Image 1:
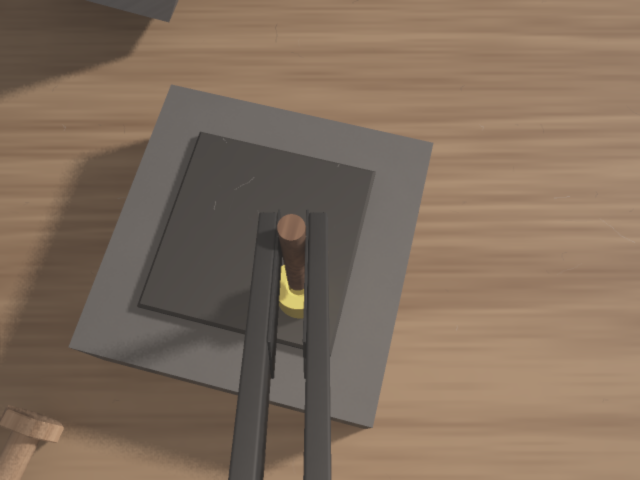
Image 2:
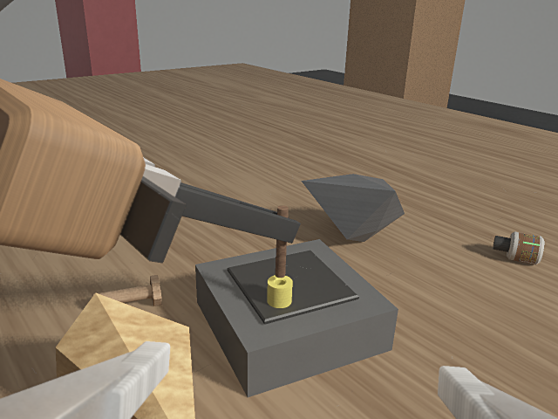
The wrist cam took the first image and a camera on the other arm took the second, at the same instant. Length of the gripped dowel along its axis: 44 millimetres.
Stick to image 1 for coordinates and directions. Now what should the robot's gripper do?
It's lined up and straight, so push it straight in.
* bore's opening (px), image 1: (298, 284)
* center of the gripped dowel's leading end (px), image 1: (297, 280)
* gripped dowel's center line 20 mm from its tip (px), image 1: (295, 259)
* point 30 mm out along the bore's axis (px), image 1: (294, 253)
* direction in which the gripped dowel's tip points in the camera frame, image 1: [0.00, 0.33, 0.94]
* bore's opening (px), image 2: (280, 281)
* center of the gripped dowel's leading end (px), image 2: (280, 275)
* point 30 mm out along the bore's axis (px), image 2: (281, 236)
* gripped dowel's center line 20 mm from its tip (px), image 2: (281, 245)
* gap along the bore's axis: 4.3 mm
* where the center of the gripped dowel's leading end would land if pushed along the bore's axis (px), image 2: (279, 281)
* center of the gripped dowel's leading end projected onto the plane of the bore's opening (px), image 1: (298, 284)
